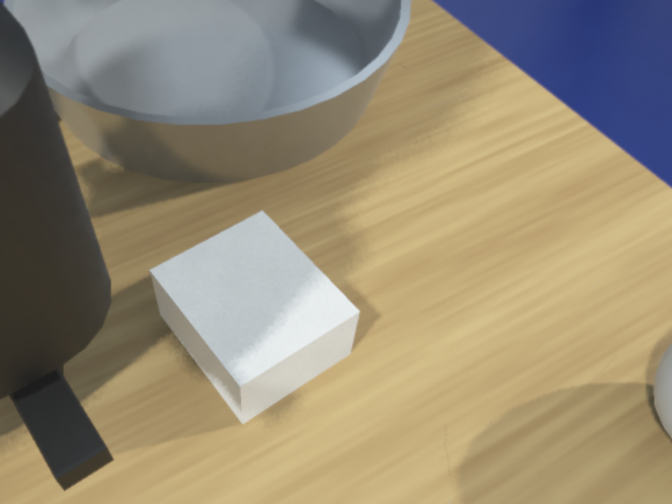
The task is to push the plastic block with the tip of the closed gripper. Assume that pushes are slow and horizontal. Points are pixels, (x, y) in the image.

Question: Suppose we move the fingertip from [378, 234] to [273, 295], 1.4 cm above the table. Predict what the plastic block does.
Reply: It slides along with almost no turn.
